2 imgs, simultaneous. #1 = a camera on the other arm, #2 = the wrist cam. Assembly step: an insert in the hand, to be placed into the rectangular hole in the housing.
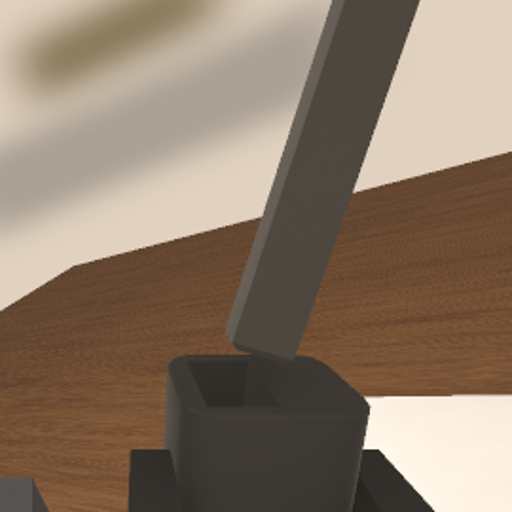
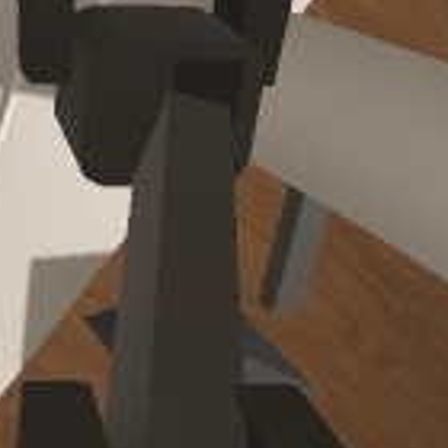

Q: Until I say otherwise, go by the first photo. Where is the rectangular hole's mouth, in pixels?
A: [229, 381]
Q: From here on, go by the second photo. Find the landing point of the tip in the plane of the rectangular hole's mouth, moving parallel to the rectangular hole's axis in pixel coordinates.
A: [172, 131]
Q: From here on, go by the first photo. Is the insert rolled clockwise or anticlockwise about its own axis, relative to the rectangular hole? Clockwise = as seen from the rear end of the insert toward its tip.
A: clockwise
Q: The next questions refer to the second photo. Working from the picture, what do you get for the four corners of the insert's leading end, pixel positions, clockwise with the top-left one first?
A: [173, 95], [221, 108], [185, 185], [141, 171]
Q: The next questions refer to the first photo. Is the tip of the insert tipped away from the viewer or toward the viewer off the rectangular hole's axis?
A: toward
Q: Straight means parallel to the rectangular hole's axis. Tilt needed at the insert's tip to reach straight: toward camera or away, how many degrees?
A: Away, 13°
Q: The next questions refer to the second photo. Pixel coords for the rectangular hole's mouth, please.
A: [202, 114]
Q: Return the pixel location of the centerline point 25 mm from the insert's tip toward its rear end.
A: [176, 212]
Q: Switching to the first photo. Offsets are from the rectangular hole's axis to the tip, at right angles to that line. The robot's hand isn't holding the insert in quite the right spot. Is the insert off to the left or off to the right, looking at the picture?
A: It's off to the right.
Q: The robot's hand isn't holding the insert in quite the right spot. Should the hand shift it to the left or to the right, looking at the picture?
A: It should shift it to the left.
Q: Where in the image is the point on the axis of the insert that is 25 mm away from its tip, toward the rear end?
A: [295, 225]
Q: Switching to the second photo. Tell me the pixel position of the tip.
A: [180, 141]
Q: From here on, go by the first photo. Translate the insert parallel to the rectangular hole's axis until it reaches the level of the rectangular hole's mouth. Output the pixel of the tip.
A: [251, 374]
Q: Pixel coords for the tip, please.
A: [254, 349]
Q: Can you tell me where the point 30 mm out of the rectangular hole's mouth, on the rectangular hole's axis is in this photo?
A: [243, 225]
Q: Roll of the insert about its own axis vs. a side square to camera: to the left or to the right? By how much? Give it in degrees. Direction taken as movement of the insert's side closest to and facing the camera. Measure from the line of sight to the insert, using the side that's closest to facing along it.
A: 9 deg right
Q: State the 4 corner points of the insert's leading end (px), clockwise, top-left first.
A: [228, 338], [269, 350], [283, 363], [236, 349]
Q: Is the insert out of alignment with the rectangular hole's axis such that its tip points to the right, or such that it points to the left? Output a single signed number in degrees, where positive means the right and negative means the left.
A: -12
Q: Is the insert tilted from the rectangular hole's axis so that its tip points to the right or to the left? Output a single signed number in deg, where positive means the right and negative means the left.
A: -12
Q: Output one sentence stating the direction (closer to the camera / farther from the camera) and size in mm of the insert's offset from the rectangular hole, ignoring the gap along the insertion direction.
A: The insert is 4.9 mm farther from the camera.
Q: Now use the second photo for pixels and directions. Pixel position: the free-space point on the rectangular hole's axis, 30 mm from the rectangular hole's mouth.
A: [258, 175]
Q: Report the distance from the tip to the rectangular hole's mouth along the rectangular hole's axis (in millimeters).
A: 5.3
